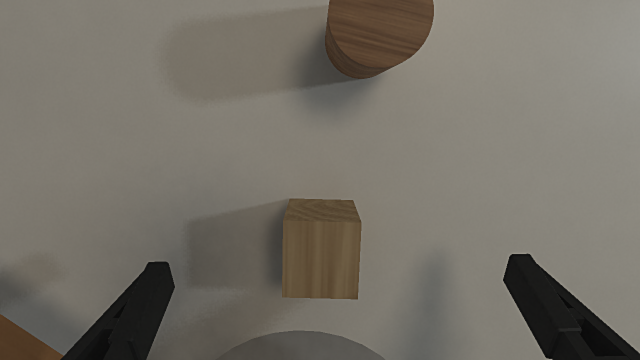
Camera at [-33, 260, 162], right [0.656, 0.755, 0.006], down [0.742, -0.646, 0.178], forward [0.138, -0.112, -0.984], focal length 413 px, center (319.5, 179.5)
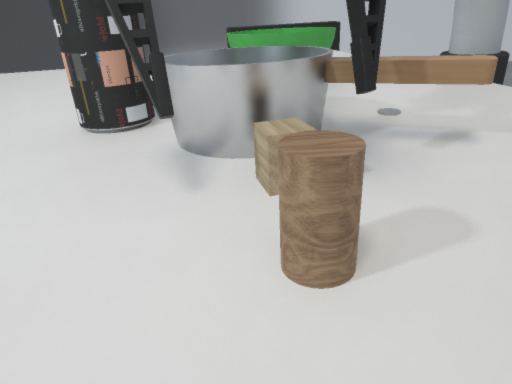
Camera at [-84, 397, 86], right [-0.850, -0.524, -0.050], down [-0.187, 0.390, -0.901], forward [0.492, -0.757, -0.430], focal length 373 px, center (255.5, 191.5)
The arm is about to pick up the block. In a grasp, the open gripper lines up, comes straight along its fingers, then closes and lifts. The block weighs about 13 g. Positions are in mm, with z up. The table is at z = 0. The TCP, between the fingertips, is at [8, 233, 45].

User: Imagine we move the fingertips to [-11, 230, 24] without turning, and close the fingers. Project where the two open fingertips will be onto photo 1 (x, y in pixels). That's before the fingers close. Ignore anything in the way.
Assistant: [146, 216] and [436, 209]

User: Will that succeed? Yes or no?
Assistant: Yes

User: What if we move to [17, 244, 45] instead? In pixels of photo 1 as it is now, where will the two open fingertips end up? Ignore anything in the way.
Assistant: [218, 272] and [551, 265]

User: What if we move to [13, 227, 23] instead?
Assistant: [190, 269] and [470, 263]
